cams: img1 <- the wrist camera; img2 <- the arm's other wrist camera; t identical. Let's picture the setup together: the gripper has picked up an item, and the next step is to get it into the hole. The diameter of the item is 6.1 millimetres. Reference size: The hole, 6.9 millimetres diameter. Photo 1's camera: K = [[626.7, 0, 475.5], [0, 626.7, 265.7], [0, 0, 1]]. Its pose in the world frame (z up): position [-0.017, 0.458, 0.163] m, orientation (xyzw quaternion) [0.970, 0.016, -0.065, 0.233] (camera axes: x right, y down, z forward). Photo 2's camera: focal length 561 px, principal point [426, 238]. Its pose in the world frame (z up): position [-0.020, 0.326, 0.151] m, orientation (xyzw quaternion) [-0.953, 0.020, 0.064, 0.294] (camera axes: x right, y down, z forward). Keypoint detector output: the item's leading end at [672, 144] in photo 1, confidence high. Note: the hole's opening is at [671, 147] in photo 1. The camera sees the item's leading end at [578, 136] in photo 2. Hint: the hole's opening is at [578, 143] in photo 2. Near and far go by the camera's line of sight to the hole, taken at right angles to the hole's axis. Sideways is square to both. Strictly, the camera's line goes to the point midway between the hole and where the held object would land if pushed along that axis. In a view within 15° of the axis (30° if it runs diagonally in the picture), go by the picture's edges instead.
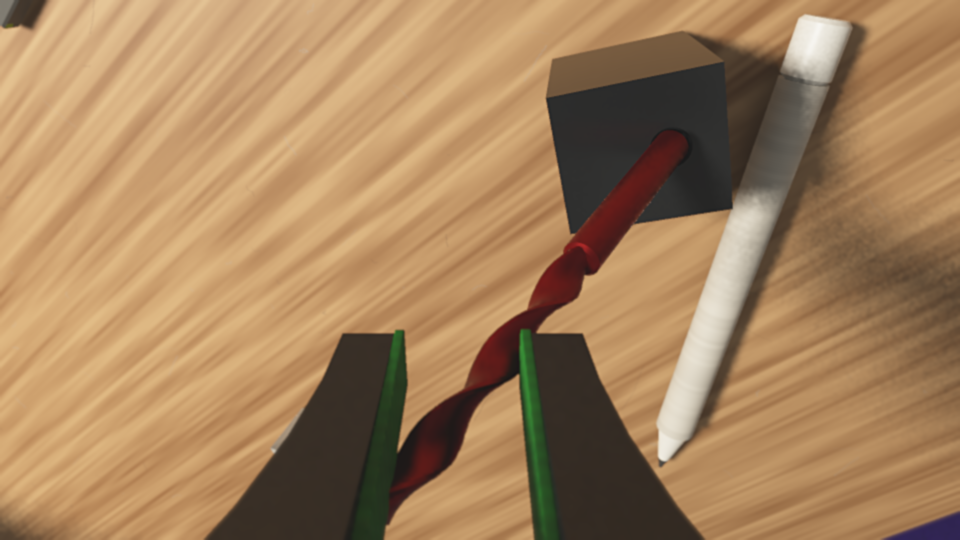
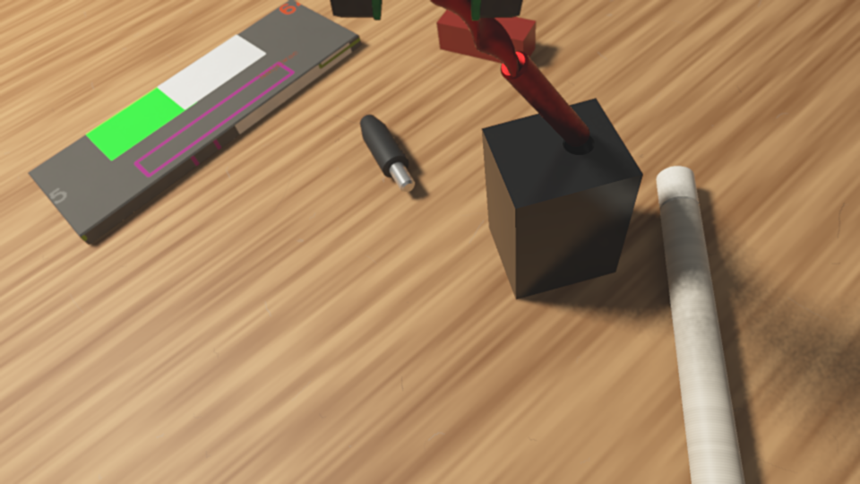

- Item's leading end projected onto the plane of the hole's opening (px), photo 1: [671, 141]
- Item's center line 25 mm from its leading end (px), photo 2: [537, 91]

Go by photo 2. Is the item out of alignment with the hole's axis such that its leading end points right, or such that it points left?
Right
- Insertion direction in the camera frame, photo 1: [0.13, -0.45, 0.88]
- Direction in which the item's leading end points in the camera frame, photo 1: [0.56, -0.58, 0.59]
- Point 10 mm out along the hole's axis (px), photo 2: [582, 113]
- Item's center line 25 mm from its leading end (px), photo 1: [614, 217]

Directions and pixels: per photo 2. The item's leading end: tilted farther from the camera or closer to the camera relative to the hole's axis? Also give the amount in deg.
22° farther

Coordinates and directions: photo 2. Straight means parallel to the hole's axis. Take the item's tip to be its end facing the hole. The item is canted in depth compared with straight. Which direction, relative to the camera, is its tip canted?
Away from the camera

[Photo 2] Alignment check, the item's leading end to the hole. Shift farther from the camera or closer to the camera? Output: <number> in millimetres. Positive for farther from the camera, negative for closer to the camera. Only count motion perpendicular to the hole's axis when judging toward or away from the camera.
-1

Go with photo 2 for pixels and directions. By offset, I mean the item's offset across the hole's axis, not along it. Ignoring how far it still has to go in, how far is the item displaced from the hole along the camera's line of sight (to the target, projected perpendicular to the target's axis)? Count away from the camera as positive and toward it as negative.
+1 mm
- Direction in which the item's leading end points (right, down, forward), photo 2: [0.56, 0.24, 0.79]
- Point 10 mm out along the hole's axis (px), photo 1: [679, 164]
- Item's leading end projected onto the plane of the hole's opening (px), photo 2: [577, 140]
